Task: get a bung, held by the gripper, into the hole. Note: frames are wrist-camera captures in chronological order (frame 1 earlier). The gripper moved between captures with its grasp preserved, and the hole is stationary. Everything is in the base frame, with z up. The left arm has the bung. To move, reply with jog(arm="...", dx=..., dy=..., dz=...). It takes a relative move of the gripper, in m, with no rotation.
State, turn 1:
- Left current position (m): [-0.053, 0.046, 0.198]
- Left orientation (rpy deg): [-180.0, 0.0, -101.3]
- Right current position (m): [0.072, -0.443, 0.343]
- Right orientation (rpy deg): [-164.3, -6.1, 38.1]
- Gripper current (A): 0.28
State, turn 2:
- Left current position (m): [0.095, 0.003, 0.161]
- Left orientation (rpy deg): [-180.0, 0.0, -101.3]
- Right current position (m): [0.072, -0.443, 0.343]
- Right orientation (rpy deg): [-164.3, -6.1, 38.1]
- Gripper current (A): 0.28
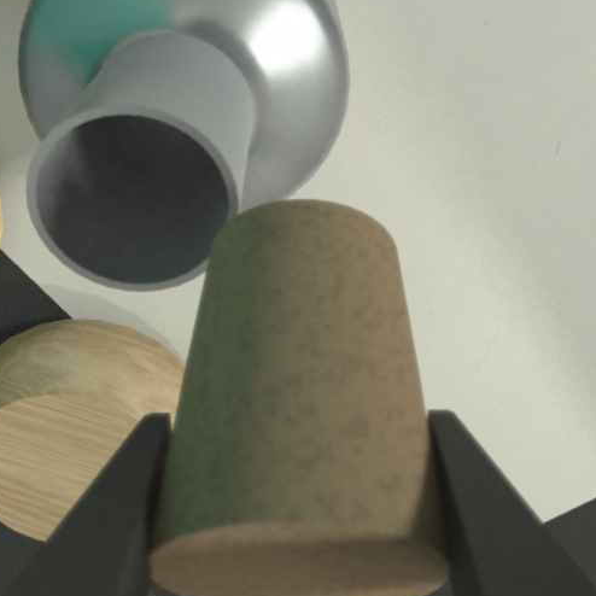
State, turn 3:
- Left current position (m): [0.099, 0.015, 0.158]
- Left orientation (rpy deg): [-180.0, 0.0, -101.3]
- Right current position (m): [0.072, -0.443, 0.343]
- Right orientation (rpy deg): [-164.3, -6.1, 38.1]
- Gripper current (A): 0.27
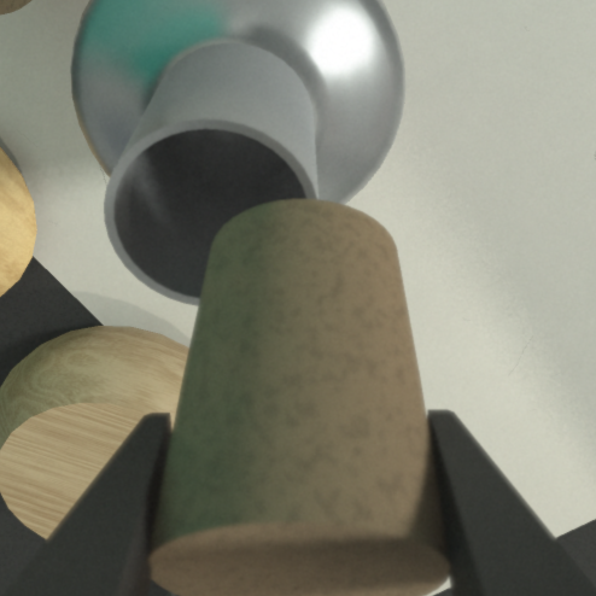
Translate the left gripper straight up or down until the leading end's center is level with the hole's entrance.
jog(arm="left", dx=0.000, dy=0.000, dz=-0.010)
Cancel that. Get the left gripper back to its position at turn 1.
jog(arm="left", dx=-0.152, dy=0.031, dz=0.040)
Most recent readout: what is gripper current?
0.27 A
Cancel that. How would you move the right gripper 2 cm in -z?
jog(arm="right", dx=0.000, dy=0.000, dz=-0.020)
